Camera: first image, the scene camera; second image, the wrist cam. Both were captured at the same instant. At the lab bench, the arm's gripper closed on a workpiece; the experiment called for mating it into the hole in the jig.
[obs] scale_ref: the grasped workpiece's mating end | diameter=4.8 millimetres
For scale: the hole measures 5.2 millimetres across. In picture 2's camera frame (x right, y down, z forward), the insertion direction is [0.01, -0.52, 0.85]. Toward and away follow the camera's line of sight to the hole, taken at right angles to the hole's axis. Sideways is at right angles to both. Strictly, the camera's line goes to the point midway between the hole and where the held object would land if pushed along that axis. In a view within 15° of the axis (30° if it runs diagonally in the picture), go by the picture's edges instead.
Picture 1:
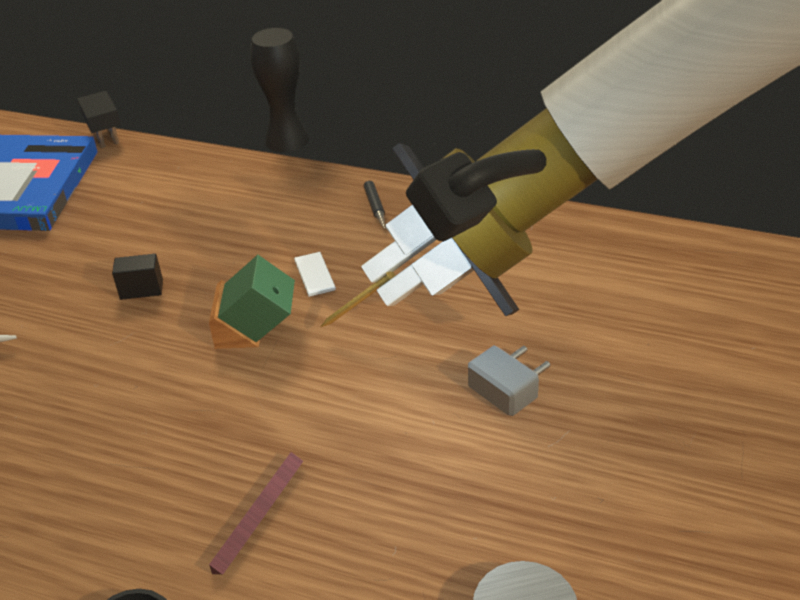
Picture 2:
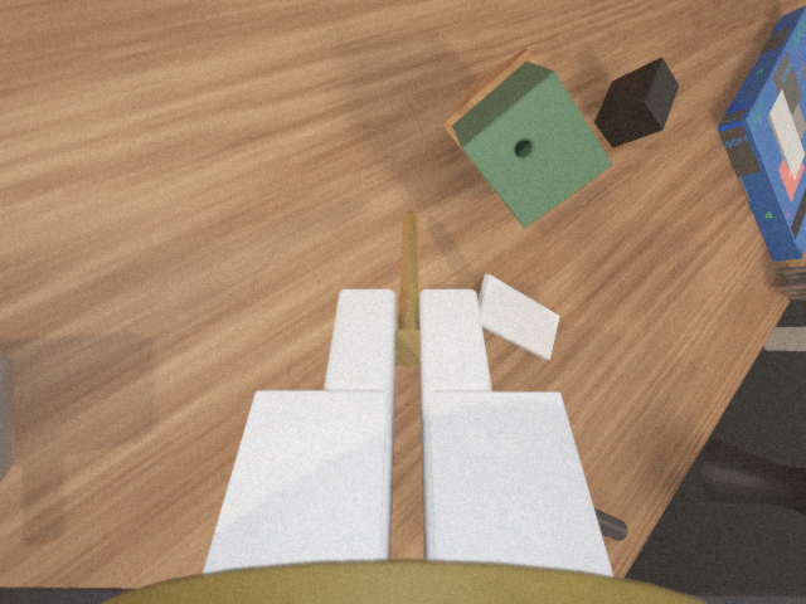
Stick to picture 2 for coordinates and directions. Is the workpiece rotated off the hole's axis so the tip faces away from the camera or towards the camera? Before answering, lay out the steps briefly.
Tip at [410, 210]
50 mm back along its center line: [409, 316]
If it were straight, that would be at [411, 290]
The difference has a component of 25.7 px away from the camera
At about 3.89 px/mm, that's 25.7 / 3.89 = 6.6 mm
Its tail end leans asin(6.6 / 50) = 8° that way, so its tip points towards the camera
Final answer: towards

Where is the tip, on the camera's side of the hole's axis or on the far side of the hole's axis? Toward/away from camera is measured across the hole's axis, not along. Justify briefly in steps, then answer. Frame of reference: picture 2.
Picture 2: tip at [410, 210], hole at [523, 149]
Picture 1: tip at [320, 326], hole at [276, 289]
Let g be the gap along the axis, d the offset away from picture 2's camera, and s the offset to the right in picture 2
s ≈ -37.6 mm
In picture 2 it looks -10.2 mm out along the axis: 0.32 g + 0.87 d + 0.38 s = -10.2
In picture 1 it looks 6.1 mm out along the axis: 0.84 g + 0.54 d - 0.07 s = 6.1
Solving: g = 1.5 mm, d = 4.2 mm
Final answer: far side

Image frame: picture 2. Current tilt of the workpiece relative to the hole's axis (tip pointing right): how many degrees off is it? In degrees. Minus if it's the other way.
4

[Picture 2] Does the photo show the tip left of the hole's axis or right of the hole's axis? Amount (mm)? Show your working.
Tip at [410, 210], hole at [523, 149]
Gap along the axis ≈ 1.5 mm
Pushed straight in, it lands at [410, 208]
Its miss has a component of 126.4 px left
Scale that way ≈ 3.36 px/mm
Offset = 126.4 / 3.36 = 37.6 mm
Final answer: 37.6 mm left

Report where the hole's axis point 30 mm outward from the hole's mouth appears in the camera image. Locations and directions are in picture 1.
[307, 263]

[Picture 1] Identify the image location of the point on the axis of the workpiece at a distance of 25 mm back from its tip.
[349, 305]

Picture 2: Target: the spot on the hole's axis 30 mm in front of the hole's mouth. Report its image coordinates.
[550, 179]

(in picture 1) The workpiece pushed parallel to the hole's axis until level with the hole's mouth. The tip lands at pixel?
[319, 328]

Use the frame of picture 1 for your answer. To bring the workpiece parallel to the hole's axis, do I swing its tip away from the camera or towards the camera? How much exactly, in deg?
8 degrees away

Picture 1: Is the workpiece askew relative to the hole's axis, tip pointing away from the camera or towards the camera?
towards

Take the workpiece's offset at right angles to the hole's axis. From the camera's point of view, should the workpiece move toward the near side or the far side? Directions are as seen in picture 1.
Toward the near side.

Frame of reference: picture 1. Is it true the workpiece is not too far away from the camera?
No
